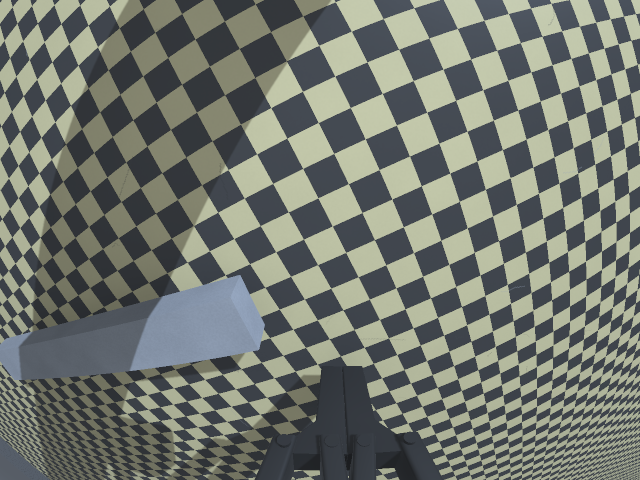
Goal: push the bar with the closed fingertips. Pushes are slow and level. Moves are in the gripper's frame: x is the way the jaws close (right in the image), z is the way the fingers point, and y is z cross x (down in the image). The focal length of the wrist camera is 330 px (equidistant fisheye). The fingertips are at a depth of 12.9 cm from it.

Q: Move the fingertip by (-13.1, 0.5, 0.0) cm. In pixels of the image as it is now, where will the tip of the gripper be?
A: (80, 355)

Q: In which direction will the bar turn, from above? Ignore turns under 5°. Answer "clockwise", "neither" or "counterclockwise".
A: neither
